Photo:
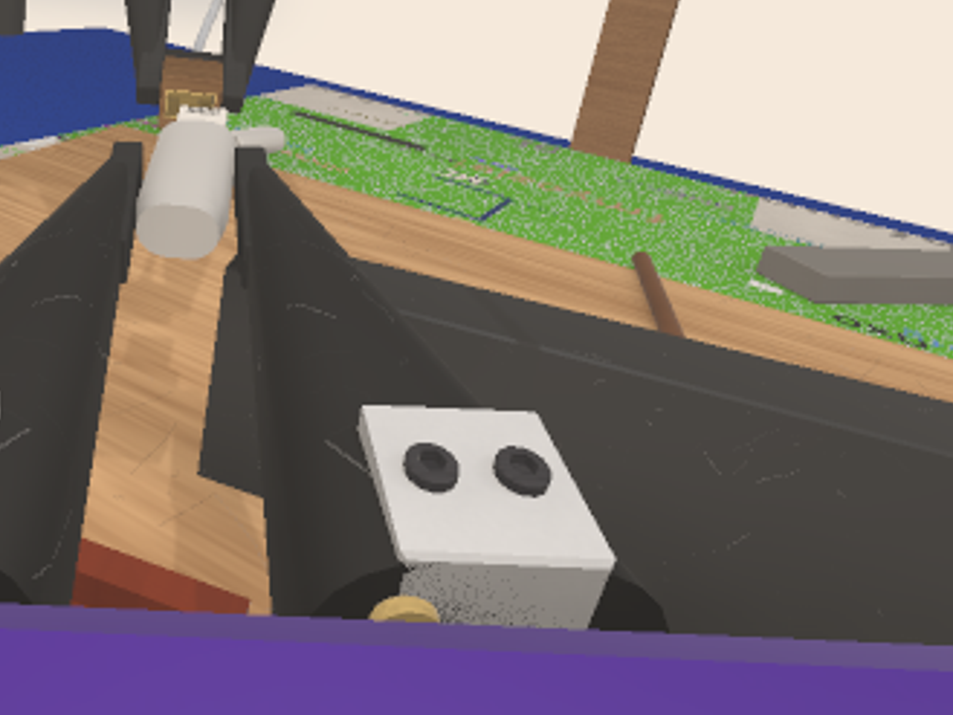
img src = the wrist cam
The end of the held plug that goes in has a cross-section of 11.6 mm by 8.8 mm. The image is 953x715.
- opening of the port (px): (189, 106)
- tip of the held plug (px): (203, 119)
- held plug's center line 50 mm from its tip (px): (178, 227)
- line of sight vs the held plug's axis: 25 degrees
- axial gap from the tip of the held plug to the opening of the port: 7.6 mm
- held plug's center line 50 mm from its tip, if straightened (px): (203, 218)
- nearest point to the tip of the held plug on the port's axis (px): (189, 117)
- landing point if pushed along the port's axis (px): (203, 108)

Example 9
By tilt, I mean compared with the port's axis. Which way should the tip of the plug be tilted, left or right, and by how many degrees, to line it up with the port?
Left, 5 degrees

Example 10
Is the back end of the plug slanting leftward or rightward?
It slants leftward.

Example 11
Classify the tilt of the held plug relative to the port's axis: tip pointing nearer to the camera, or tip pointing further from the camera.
nearer

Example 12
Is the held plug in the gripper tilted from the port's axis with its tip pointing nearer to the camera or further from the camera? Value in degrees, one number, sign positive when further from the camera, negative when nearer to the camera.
-3

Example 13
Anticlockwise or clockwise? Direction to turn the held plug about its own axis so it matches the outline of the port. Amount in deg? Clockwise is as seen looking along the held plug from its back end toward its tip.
clockwise, 4 degrees
